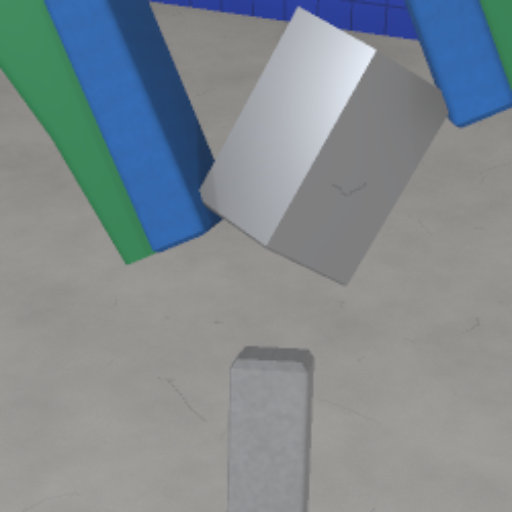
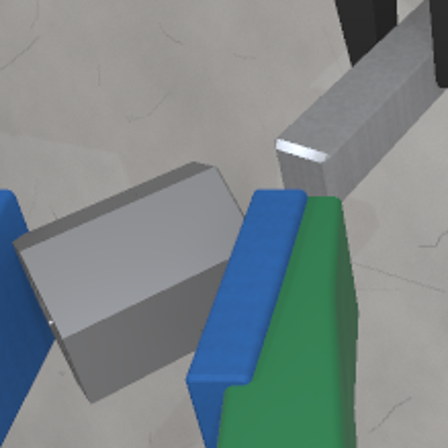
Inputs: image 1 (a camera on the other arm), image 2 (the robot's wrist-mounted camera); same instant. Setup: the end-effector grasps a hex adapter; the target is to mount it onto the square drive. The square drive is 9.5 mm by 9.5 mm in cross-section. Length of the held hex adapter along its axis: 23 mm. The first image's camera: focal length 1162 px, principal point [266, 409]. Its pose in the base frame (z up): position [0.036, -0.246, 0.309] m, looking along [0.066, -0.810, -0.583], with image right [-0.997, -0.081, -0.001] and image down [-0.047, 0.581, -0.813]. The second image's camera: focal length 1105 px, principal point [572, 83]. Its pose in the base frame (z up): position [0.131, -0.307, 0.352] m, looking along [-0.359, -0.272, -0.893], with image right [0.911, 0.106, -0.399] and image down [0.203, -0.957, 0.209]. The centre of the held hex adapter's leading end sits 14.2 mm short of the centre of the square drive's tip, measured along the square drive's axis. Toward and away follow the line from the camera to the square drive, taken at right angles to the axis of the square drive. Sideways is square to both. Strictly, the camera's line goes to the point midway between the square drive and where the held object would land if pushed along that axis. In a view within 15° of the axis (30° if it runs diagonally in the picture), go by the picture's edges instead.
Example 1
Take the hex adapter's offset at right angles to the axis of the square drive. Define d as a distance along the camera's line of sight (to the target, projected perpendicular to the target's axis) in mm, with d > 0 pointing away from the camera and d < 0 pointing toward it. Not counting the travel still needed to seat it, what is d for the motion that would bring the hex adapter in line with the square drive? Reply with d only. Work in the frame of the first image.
1.6
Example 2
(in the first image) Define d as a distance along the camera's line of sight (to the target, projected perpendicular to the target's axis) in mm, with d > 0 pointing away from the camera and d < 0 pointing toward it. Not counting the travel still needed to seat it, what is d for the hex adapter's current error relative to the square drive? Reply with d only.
-1.6
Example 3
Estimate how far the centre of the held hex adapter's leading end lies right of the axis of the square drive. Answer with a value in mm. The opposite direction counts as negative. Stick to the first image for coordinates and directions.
-0.1
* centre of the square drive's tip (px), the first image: [273, 353]
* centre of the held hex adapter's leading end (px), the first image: [275, 238]
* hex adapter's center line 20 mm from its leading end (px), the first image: [362, 84]
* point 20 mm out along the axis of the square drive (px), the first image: [278, 187]
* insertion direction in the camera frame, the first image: [-0.03, 0.96, 0.26]
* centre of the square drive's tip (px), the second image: [302, 176]
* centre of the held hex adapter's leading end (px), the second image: [235, 232]
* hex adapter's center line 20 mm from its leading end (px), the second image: [79, 306]
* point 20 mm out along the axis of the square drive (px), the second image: [208, 271]
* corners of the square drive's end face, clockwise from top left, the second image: [274, 147], [322, 162], [330, 206], [283, 190]
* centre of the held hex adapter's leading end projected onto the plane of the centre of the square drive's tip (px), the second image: [300, 167]
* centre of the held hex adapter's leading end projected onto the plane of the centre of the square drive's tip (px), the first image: [272, 356]
